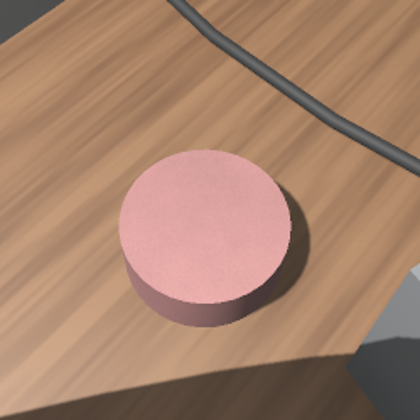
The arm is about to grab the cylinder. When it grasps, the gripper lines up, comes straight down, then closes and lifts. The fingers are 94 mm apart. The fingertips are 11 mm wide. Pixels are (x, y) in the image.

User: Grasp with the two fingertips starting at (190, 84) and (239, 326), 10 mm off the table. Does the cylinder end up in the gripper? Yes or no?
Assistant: Yes
